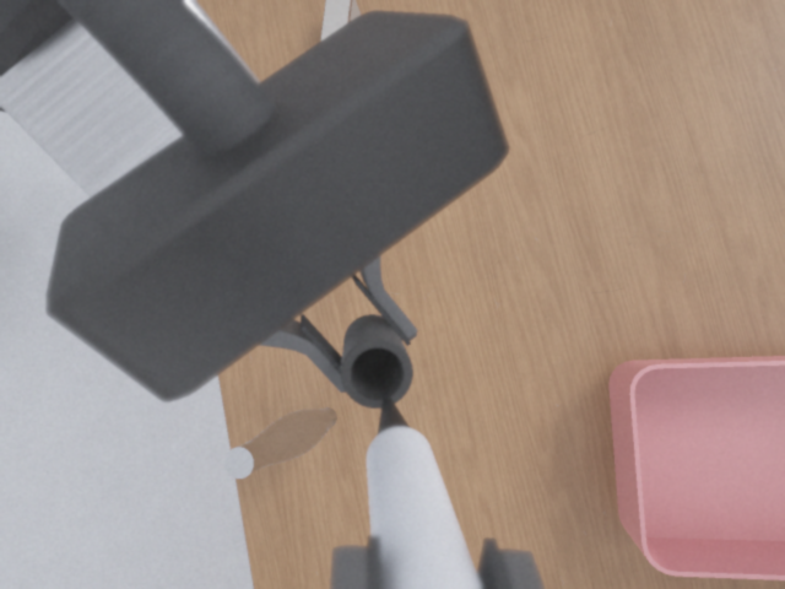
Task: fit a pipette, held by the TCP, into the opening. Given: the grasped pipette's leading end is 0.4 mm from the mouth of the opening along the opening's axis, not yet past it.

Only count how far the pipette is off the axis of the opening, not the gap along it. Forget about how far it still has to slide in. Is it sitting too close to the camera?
No

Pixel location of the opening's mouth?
[377, 374]

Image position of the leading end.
[386, 397]

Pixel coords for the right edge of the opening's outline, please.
[403, 368]

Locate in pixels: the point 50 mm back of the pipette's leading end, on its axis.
[407, 494]

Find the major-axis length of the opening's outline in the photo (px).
54 px

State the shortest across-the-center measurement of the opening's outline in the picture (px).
52 px

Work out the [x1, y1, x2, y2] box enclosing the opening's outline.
[350, 347, 403, 399]

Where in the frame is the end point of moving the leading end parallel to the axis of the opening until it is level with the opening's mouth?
[386, 396]

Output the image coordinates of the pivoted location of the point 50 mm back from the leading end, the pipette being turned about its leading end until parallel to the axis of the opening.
[406, 492]
